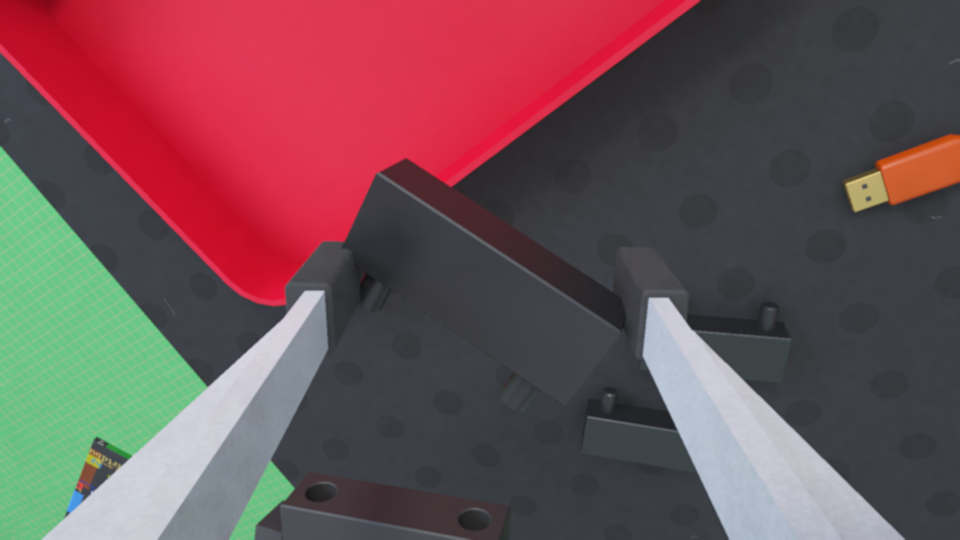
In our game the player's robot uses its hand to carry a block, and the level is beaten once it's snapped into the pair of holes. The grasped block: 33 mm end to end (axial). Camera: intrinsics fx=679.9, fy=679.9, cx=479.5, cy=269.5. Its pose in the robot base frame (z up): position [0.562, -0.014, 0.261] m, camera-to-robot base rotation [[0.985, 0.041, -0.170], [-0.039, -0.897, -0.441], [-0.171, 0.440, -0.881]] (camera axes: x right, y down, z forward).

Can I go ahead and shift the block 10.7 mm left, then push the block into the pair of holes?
Not yet. Swing the block's tail end 25° left and 16° away from the camera, pivoting on its leading end. Twist it 4° counterclockwise, as seen from its tail end. Then make that move, and guide it straight in.

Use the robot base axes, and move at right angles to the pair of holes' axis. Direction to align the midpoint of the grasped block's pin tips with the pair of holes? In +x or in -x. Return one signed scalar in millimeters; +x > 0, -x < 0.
-10.3

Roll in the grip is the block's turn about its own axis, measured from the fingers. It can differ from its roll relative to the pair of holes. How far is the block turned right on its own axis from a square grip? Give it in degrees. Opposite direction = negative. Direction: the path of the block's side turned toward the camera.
-20

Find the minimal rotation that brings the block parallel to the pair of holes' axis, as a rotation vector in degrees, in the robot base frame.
[-8, 4, 28]

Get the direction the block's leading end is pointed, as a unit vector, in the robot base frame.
[-0.50, -0.87, -0.01]

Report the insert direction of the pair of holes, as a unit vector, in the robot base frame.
[-0.03, -0.99, 0.14]

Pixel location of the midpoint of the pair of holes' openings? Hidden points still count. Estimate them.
[395, 505]

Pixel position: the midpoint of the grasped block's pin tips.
[439, 351]

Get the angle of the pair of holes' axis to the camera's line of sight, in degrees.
52

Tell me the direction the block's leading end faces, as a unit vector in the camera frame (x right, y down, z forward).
[-0.45, 0.75, 0.48]

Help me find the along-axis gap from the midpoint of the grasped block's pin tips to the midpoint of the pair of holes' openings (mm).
40.9

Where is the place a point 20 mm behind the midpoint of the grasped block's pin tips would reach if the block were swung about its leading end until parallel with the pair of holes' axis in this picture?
[438, 267]
